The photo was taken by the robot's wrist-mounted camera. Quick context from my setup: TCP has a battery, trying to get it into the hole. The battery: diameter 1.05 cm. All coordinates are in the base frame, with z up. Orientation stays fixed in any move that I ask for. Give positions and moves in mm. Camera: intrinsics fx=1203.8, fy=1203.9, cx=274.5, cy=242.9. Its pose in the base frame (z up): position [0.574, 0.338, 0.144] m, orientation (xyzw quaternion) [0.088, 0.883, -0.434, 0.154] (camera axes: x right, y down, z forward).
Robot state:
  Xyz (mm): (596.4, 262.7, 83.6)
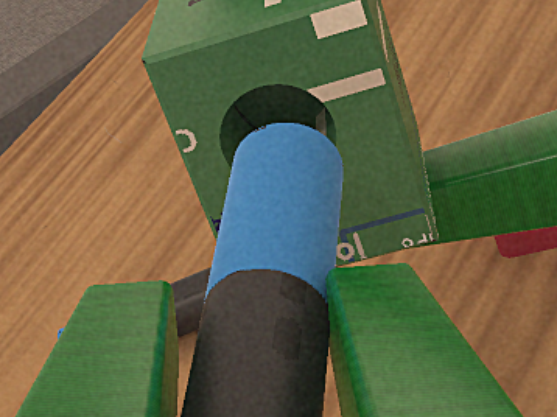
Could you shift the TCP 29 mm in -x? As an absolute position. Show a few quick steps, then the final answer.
Now at (596.4, 262.7, 83.6)
Move by (-29.0, 0.0, 0.0)
x: 596.4 - 29.0 = 567.4
y: 262.7 + 0.0 = 262.7
z: 83.6 + 0.0 = 83.6
Answer: (567.4, 262.7, 83.6)
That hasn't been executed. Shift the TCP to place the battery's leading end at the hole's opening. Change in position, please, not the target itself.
(2.1, -11.6, -3.7)
